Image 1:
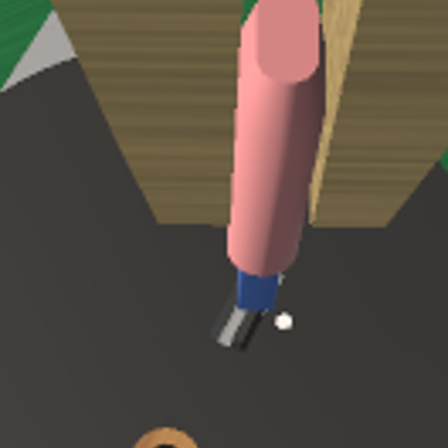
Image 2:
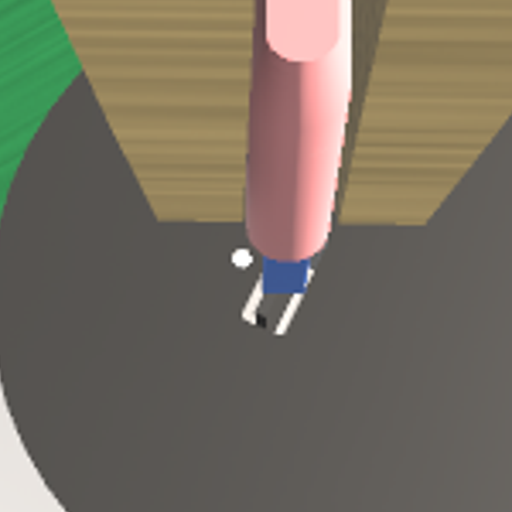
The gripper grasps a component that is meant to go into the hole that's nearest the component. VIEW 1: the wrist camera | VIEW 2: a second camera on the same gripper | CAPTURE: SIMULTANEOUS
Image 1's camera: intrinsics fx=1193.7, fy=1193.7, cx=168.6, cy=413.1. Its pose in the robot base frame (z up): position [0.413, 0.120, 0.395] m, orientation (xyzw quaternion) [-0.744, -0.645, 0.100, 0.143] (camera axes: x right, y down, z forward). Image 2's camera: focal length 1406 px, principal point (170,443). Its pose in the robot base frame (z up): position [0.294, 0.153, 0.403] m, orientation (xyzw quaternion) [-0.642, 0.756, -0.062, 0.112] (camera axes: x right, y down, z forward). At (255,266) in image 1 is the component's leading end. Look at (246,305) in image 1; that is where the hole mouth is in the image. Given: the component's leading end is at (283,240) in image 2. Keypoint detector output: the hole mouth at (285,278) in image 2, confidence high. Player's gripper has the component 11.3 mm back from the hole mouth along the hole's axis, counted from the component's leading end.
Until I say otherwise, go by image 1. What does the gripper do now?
Tilt the component's upper end 2 degrees right, pivoting on its leading end. Turn it 24 degrees clockwise, as seen from its upper end. Then slide it straight in.
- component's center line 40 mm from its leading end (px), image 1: (282,70)
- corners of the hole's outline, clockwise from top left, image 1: (248,259), (284,275), (244,353), (208,336)
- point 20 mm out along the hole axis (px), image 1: (263,231)
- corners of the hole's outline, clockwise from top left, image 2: (288,221), (329,238), (282,336), (240,318)
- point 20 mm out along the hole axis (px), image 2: (283,207)
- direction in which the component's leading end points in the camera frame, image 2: [0.05, 0.25, 0.97]
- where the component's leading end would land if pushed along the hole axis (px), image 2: (285,278)
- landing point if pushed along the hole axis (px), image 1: (246,305)
